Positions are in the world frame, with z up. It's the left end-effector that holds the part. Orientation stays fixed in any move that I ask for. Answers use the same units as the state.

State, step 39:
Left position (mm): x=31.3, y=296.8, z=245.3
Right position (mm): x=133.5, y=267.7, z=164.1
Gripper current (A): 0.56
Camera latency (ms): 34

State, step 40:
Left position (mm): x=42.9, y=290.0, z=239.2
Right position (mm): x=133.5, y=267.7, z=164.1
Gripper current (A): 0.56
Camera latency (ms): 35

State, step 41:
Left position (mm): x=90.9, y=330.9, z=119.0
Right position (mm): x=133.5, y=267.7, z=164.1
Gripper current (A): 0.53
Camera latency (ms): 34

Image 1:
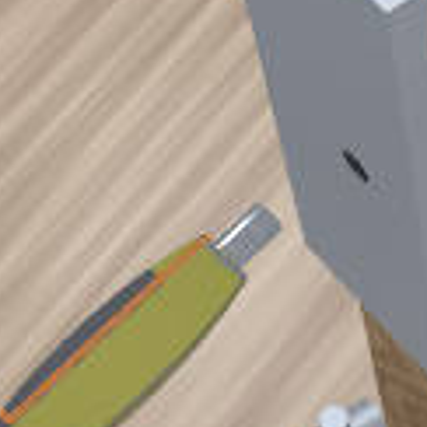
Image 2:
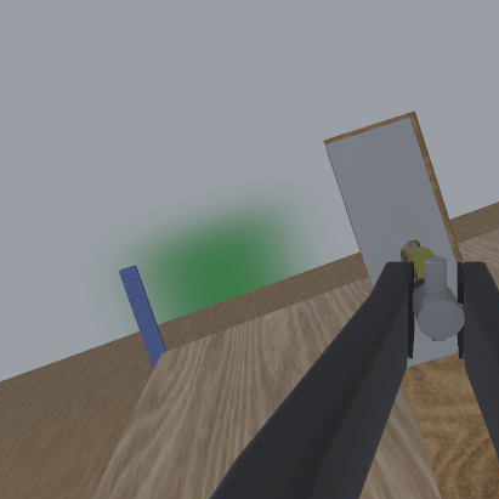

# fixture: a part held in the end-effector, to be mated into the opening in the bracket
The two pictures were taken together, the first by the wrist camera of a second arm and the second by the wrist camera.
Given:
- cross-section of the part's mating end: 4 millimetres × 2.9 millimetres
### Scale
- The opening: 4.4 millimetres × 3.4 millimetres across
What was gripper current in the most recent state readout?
0.53 A
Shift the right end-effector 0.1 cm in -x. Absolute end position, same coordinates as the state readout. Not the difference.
x=132.5, y=267.7, z=164.1
